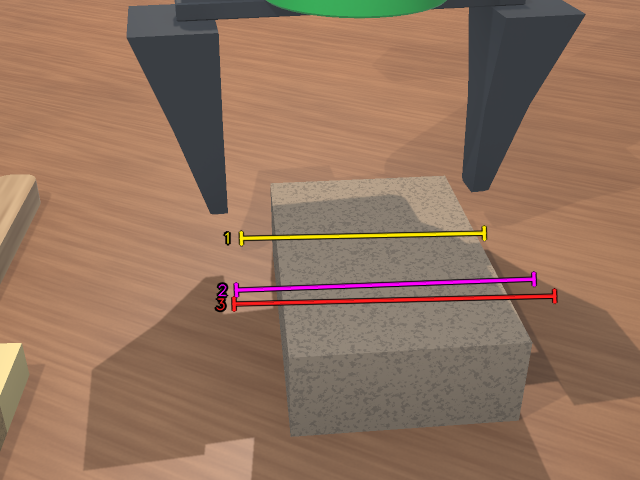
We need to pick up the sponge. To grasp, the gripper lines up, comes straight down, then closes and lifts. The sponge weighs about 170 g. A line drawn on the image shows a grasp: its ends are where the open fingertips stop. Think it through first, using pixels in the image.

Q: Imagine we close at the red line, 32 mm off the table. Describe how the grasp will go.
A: Open fingertips: [234, 304] and [554, 296]
Way in: clear.
Between the pads: nothing. They close 2 mm short of it.
Answer: The fingers miss it, and close on air.
